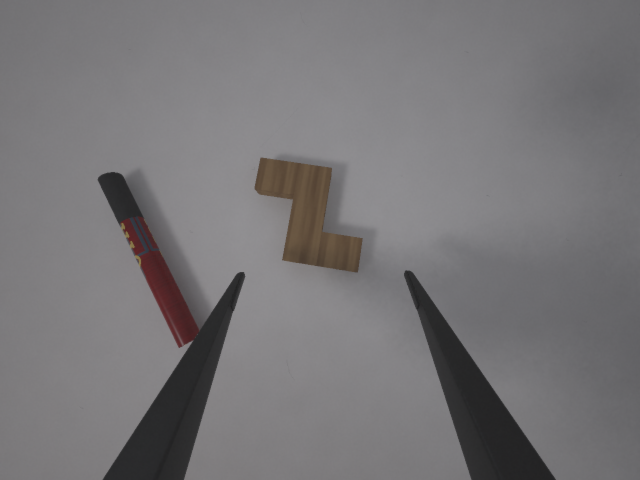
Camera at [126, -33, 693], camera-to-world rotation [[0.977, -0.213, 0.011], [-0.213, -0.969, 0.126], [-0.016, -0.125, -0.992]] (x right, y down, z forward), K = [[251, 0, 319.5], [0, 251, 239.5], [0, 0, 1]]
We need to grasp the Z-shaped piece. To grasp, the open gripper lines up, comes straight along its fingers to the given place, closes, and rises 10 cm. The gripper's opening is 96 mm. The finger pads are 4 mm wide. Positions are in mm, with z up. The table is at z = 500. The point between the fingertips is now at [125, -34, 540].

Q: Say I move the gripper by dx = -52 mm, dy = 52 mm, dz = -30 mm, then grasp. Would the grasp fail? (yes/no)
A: yes

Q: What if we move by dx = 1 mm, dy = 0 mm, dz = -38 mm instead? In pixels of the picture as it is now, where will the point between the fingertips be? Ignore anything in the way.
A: [324, 272]

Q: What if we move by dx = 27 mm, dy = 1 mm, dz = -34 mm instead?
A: [359, 263]
